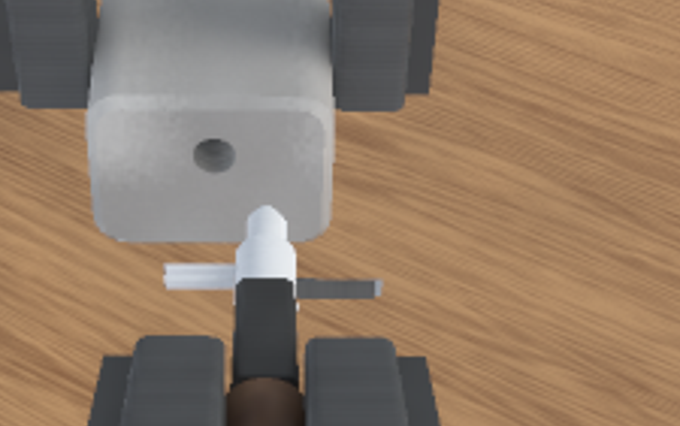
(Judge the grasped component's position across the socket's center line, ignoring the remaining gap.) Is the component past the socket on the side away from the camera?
Yes

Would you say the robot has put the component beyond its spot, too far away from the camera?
Yes

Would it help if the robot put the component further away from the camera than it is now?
No

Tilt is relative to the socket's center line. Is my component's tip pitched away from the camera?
Yes.

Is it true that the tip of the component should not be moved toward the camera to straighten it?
No

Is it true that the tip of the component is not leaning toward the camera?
Yes

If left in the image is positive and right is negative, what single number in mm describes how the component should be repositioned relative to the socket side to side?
+6.1 mm

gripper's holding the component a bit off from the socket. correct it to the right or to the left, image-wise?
to the left

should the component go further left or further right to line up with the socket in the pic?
further left
